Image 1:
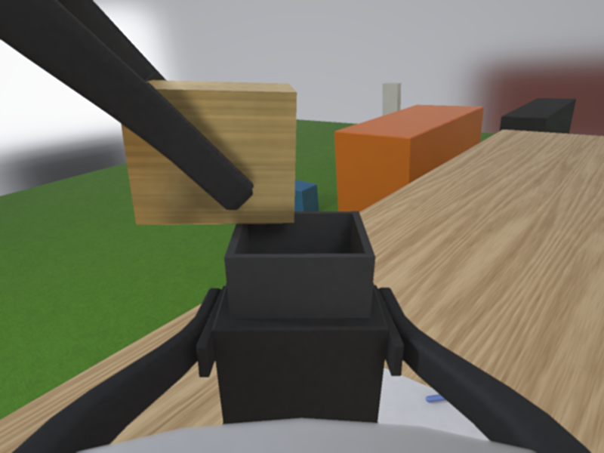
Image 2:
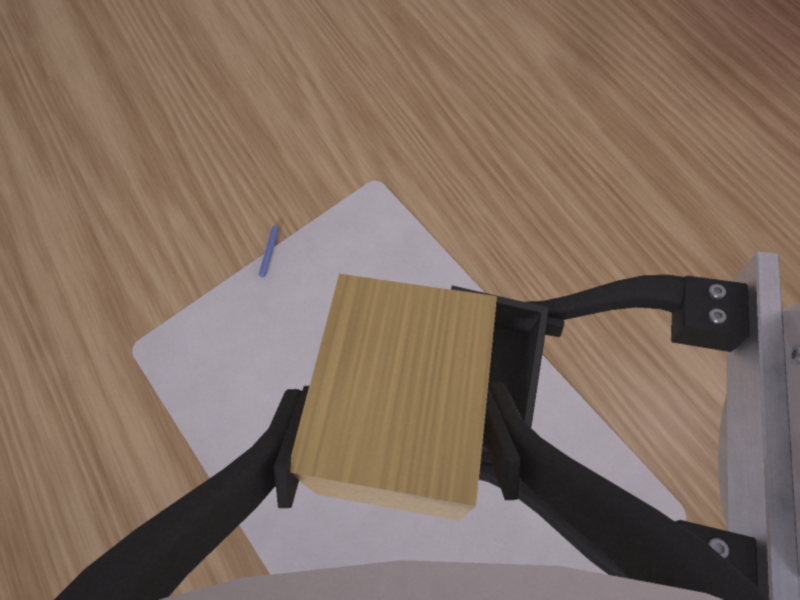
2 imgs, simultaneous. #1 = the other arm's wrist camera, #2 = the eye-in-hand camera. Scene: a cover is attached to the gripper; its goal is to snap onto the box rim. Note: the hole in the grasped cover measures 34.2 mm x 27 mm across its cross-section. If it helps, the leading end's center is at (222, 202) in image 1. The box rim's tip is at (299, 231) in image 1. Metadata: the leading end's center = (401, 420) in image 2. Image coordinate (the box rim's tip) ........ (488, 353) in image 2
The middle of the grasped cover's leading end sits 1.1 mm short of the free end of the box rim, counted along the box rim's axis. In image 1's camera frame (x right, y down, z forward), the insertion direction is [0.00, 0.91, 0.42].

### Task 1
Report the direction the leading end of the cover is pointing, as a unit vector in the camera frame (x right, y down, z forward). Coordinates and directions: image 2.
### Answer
[0.01, 0.46, 0.89]
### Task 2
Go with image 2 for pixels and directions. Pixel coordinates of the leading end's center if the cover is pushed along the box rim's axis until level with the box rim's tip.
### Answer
(401, 421)
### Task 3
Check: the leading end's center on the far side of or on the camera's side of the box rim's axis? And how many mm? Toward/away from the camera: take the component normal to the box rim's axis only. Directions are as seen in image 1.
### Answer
Far side, 19.4 mm
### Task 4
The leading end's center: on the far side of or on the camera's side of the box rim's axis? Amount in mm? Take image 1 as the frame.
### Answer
Far side, 19.4 mm
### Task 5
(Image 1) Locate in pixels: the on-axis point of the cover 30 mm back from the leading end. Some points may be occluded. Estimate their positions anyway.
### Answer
(216, 93)
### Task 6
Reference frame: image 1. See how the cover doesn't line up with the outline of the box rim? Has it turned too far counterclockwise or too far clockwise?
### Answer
counterclockwise
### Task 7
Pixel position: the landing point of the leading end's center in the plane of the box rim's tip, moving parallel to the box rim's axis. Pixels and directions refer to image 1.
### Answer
(223, 206)
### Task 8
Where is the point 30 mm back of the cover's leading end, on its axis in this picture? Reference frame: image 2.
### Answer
(400, 380)
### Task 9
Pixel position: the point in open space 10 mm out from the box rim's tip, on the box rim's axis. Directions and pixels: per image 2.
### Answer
(495, 339)
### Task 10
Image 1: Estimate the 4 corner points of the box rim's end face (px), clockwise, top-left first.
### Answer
(240, 211), (358, 211), (375, 257), (224, 257)
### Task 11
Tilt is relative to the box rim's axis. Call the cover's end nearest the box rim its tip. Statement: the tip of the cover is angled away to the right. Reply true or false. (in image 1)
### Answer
false
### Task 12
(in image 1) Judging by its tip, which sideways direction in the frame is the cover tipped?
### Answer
Left
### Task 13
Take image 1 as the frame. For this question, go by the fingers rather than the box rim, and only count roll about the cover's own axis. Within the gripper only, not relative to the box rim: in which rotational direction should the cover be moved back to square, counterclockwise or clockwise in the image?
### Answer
Counterclockwise
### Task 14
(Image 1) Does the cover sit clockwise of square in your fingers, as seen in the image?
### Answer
Yes
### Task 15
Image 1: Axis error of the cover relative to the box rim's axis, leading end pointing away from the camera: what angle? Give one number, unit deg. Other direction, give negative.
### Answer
-1
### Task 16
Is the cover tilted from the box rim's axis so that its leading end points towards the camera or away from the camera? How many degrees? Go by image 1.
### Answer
Towards, 1 deg
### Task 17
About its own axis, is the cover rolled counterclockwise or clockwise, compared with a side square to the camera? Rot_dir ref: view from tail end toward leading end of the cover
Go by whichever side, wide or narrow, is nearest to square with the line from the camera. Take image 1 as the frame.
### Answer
Clockwise
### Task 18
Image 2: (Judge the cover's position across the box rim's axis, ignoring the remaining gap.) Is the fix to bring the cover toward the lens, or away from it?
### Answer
Away from the lens, 23.5 mm.
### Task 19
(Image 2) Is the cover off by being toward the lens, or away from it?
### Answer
Toward the lens, 23.5 mm.
